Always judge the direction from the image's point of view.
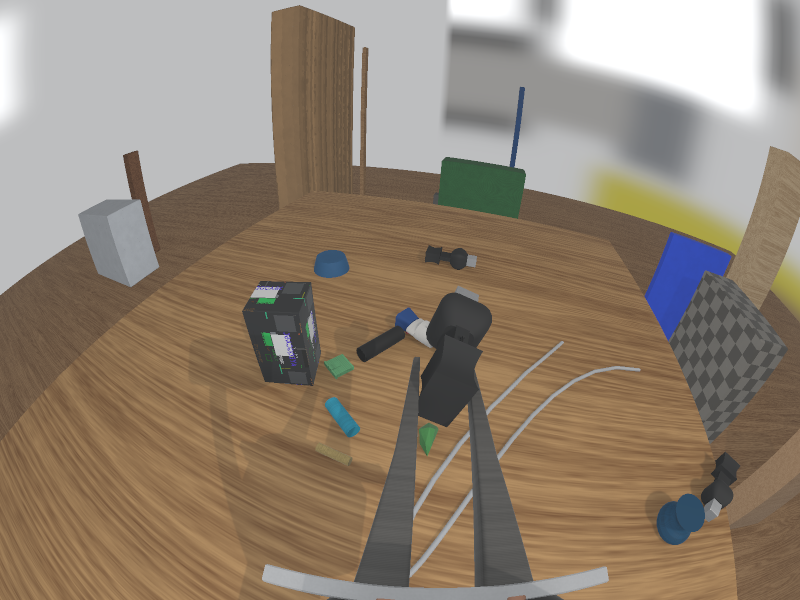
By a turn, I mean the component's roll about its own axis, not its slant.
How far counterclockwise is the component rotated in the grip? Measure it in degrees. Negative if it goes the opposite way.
-15.9
